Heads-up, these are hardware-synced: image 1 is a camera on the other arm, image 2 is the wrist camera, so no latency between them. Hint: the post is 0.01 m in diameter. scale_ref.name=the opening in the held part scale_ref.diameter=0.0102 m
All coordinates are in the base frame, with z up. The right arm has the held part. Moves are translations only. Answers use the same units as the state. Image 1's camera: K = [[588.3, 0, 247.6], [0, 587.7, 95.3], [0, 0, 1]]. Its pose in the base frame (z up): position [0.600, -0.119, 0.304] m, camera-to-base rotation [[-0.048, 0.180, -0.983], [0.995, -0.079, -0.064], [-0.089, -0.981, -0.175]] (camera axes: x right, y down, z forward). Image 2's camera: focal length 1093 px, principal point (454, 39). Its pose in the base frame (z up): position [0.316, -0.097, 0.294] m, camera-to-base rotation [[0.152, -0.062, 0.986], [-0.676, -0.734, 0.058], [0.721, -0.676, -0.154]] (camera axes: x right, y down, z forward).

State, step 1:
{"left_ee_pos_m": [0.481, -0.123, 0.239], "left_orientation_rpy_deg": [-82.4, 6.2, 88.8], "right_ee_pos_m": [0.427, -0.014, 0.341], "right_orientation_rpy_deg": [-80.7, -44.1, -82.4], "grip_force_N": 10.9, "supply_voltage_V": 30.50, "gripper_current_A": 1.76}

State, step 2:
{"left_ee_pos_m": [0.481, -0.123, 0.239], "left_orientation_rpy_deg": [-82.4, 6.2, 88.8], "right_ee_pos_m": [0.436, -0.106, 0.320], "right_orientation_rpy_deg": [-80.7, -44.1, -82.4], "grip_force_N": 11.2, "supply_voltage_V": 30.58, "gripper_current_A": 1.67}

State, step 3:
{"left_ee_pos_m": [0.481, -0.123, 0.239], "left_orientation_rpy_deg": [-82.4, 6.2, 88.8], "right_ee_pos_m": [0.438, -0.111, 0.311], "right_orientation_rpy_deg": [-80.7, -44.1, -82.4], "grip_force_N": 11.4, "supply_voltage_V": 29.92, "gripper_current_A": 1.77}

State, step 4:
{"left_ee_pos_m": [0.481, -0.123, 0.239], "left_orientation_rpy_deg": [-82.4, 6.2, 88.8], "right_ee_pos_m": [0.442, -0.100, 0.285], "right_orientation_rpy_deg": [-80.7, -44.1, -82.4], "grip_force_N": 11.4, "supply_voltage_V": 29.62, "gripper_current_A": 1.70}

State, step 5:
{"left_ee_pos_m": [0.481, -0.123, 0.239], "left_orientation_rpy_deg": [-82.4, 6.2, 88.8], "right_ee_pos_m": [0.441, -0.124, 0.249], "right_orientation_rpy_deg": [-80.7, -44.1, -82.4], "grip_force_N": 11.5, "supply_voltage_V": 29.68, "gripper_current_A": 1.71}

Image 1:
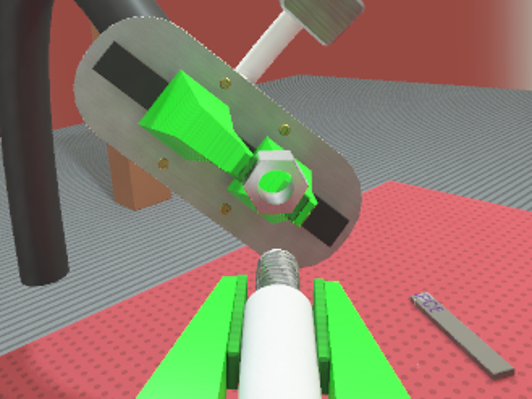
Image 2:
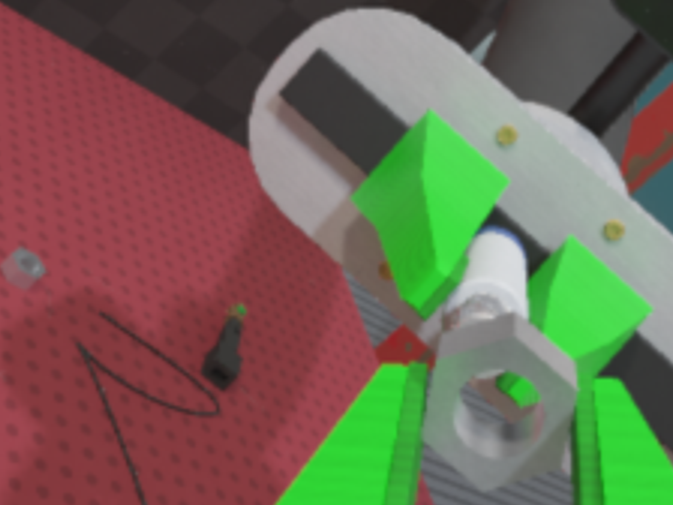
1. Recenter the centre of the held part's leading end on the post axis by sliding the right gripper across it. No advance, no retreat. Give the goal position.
[0.440, -0.124, 0.244]

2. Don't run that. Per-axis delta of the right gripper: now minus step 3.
[0.003, -0.013, -0.062]

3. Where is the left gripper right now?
[0.481, -0.123, 0.239]

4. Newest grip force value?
11.5 N
